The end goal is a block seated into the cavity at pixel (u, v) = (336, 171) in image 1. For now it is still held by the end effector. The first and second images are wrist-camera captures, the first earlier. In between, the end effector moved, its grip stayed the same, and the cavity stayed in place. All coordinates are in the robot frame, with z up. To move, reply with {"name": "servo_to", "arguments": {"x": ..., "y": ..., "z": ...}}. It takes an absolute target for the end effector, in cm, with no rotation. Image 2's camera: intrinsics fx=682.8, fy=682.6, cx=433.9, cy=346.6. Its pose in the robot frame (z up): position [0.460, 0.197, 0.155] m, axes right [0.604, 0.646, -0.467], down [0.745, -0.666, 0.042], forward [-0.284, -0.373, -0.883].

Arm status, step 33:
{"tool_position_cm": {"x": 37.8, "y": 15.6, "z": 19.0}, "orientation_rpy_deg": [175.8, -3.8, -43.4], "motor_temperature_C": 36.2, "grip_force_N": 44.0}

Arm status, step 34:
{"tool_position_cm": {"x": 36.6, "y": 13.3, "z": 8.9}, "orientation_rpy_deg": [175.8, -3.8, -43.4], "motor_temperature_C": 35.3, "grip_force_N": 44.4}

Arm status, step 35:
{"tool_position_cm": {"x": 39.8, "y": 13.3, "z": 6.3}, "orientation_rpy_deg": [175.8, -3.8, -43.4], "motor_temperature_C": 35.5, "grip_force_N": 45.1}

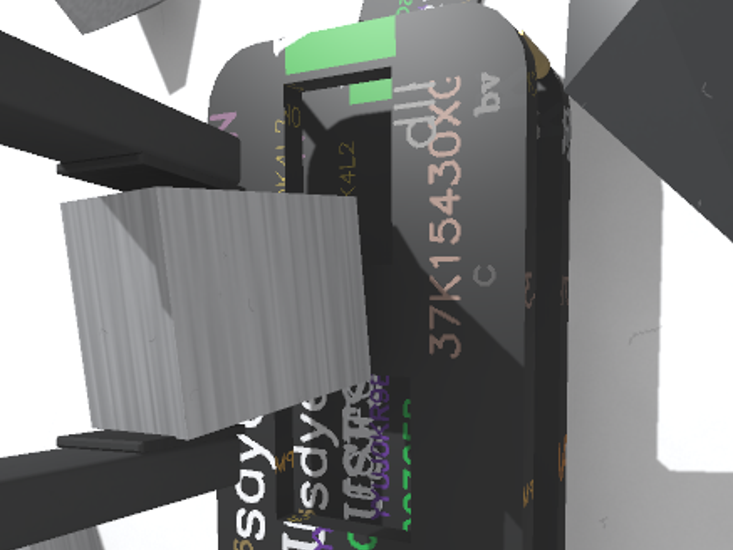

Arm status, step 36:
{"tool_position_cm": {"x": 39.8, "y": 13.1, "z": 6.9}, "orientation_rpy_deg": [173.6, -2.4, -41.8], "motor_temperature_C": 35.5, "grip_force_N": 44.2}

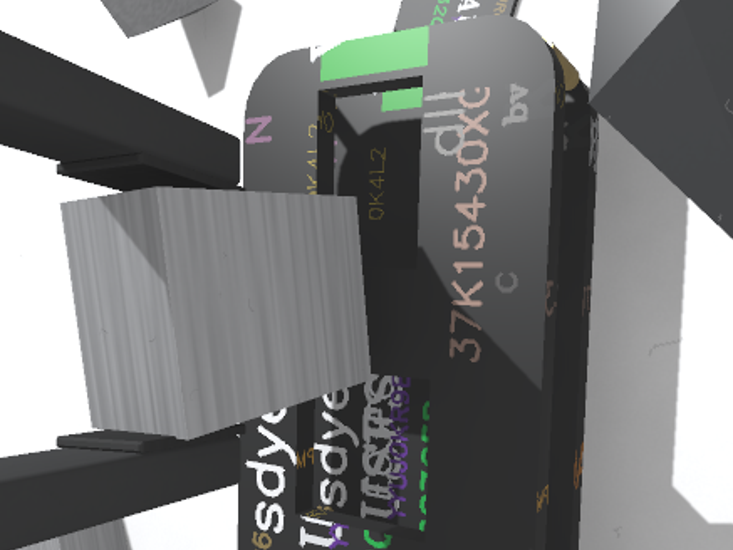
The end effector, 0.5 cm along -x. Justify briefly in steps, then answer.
Now at {"x": 39.8, "y": 13.1, "z": 6.9}
Move by {"x": -0.5, "y": 0.0, "z": 0.0}
x: 39.8 - 0.5 = 39.3
y: 13.1 + 0.0 = 13.1
z: 6.9 + 0.0 = 6.9
Final answer: {"name": "servo_to", "arguments": {"x": 39.3, "y": 13.1, "z": 6.9}}
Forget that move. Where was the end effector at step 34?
{"x": 36.6, "y": 13.3, "z": 8.9}
